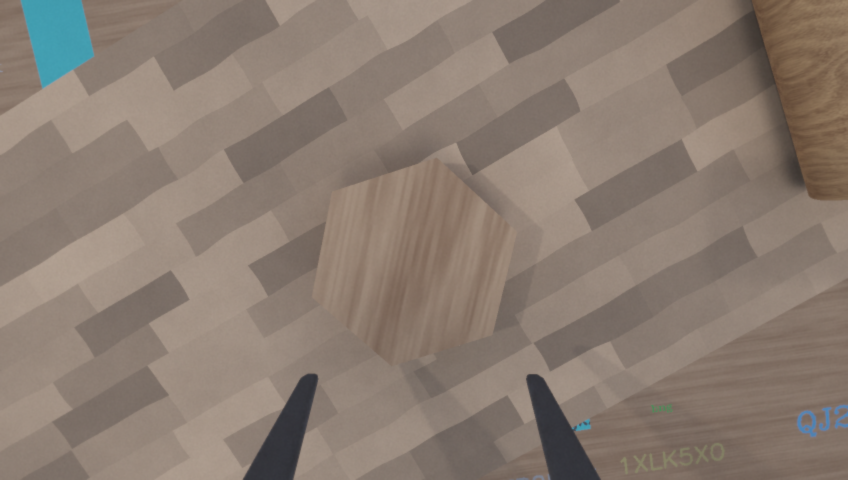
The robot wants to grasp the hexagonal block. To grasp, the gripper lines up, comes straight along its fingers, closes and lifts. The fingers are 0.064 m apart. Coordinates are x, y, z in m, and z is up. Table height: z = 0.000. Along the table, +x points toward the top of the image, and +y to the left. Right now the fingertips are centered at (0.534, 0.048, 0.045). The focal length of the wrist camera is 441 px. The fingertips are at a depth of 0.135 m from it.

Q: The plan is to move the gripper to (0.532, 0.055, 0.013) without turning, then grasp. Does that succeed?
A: No.

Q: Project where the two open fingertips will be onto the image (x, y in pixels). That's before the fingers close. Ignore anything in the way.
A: (320, 349) and (489, 350)

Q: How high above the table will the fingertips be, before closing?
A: 0.013 m

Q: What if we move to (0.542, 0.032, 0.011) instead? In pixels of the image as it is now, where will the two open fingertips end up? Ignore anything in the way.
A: (381, 321) and (549, 322)

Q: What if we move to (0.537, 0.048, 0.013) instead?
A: (337, 335) and (506, 335)

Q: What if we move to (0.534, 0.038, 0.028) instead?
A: (360, 357) and (545, 357)

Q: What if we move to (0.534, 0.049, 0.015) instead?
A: (335, 344) and (506, 344)
